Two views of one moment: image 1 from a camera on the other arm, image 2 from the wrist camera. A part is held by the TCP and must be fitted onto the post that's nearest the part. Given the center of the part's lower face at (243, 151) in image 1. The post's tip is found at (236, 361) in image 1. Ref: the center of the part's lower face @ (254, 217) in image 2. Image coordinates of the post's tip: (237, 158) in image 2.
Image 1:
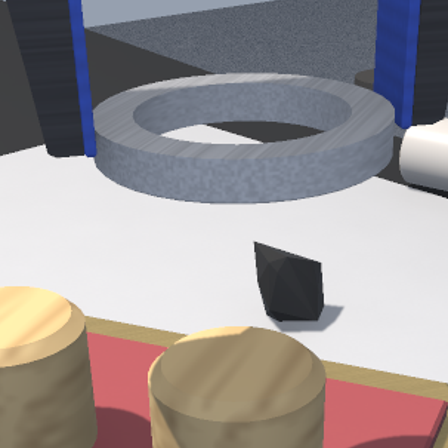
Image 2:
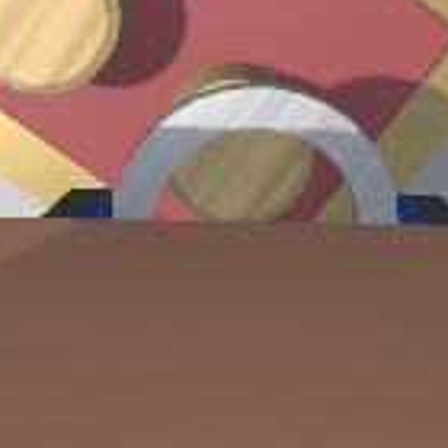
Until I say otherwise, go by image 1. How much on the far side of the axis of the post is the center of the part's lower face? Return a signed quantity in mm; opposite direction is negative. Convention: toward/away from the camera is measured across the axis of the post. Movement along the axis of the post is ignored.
-0.2
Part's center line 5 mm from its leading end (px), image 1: (242, 111)
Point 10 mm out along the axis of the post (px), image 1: (235, 298)
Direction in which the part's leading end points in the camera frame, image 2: [-0.02, -0.32, 0.95]
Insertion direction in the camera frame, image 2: [-0.03, -0.32, 0.95]
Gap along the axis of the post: 30.7 mm
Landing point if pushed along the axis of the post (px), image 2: (245, 161)
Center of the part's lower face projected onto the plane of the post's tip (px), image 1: (245, 361)
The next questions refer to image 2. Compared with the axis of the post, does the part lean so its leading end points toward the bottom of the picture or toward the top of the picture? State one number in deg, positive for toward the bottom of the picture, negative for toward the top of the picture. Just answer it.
0
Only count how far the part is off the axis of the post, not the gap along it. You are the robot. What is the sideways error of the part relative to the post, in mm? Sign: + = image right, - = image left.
+1.2 mm
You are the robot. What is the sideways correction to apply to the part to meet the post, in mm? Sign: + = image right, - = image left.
-1.2 mm
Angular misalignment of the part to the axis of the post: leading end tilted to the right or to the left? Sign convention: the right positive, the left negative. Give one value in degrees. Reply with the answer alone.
0
